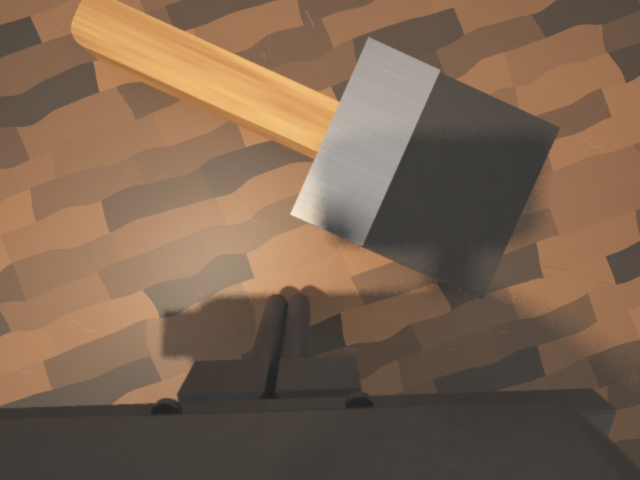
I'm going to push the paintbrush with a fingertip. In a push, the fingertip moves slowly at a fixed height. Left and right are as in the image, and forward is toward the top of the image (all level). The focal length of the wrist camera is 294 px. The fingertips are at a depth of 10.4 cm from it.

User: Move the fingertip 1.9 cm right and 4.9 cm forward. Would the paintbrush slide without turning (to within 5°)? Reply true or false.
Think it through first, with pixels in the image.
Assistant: The push goes from (289, 312) to (341, 173).
In the image, it goes mostly up.
The center of mass is at (352, 144).
The push's line passes through the center of mass.
Pushing up, through the center of mass, slides it with almost no turn.
Answer: true

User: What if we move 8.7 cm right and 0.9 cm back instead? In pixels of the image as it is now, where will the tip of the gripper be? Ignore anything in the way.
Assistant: (533, 335)
